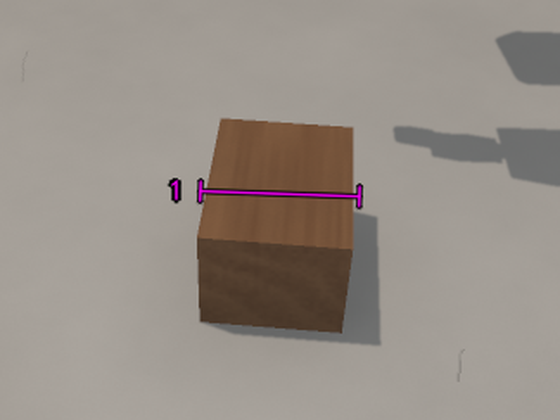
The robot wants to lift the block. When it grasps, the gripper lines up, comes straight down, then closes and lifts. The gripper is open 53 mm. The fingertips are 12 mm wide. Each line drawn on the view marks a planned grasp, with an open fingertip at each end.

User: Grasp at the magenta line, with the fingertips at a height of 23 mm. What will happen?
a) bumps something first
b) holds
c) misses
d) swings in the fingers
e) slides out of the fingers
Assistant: b
